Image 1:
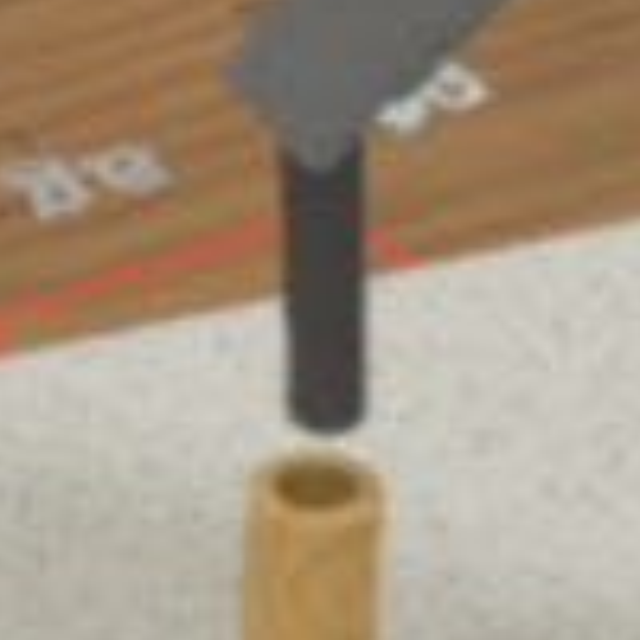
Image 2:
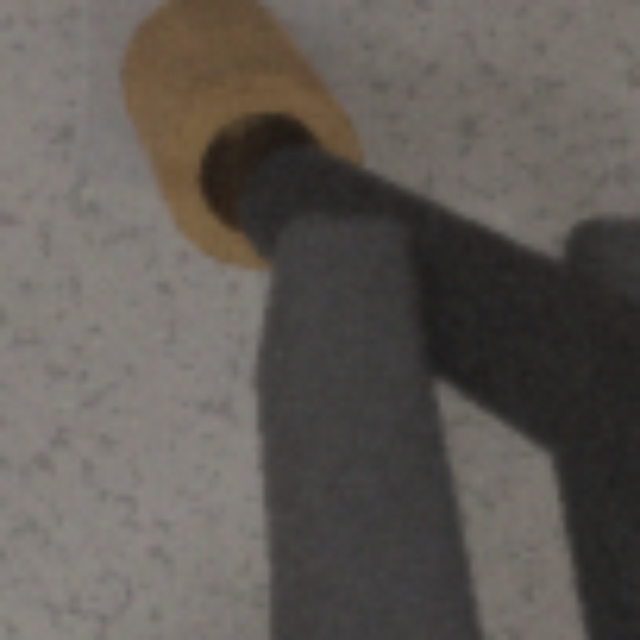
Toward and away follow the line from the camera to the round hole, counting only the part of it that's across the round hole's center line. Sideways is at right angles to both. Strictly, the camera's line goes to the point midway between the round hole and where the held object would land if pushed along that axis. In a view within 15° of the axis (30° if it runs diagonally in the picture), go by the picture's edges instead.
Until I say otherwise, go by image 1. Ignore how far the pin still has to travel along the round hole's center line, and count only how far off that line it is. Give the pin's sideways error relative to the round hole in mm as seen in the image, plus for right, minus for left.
+0.8 mm

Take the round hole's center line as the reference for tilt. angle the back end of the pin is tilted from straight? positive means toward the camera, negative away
-8°

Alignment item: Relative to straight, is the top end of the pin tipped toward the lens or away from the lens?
The top end is tipped 8° away from the lens.

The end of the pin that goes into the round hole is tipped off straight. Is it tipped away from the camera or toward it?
toward

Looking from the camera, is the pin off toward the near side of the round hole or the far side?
Far side

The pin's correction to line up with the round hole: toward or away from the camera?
Toward

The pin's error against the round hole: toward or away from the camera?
Away

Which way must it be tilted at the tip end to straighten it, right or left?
left
